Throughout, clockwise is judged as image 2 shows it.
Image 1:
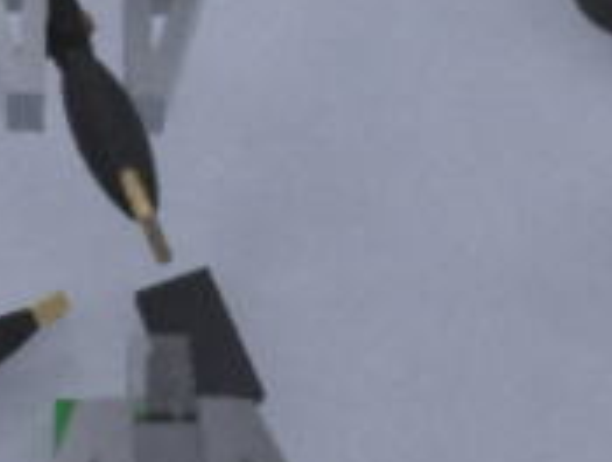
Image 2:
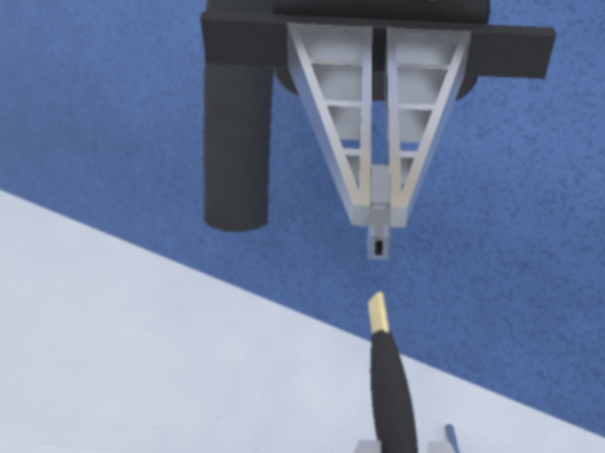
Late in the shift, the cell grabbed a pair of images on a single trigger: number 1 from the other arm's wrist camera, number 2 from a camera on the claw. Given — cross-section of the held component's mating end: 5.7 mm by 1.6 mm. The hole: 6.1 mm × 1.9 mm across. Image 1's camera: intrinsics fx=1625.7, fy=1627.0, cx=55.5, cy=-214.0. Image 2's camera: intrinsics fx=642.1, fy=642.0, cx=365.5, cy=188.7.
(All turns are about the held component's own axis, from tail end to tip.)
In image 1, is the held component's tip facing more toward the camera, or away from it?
Toward
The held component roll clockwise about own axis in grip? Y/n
Yes
